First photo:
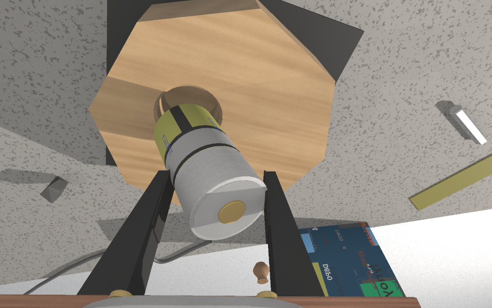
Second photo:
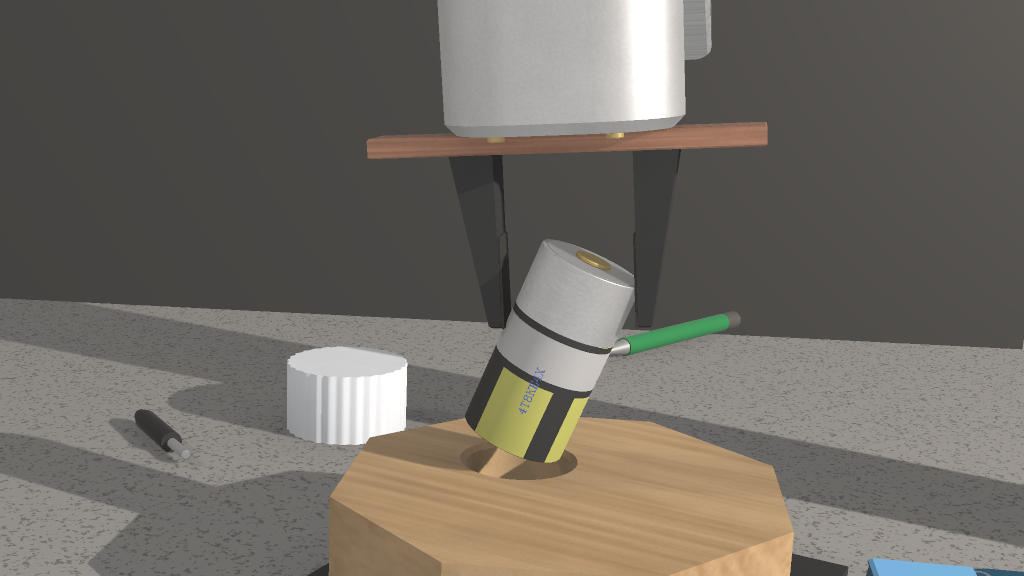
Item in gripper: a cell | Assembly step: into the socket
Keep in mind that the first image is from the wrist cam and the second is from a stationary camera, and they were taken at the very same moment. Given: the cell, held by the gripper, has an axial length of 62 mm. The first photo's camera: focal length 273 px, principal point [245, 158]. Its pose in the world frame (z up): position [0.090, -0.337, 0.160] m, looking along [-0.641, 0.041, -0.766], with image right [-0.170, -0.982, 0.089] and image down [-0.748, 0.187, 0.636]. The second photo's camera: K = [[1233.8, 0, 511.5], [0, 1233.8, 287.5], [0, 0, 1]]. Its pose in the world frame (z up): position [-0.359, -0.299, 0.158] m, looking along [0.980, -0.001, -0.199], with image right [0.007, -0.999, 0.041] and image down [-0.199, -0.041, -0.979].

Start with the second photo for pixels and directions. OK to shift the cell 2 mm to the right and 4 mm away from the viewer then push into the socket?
Not yet. Swing the cell's rear end 21° to the left and 3° away from the viewer, pivoting on its tip. Then make that move, and guide it straight in.
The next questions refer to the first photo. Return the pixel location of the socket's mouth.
[188, 116]
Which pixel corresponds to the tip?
[185, 131]
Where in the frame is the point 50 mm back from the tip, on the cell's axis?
[220, 192]
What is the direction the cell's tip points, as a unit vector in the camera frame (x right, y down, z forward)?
[-0.44, -0.57, 0.70]
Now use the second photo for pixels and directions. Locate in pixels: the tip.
[512, 435]
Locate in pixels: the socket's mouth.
[518, 459]
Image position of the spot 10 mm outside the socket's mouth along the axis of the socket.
[520, 429]
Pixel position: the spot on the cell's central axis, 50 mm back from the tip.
[577, 294]
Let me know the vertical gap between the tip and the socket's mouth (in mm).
9 mm
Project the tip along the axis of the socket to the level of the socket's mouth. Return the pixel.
[511, 462]
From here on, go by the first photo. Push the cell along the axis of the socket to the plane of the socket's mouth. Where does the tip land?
[186, 122]
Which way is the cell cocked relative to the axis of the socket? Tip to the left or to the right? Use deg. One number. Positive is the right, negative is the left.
-20
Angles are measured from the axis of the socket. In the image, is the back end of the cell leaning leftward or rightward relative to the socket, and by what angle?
Rightward, 20°
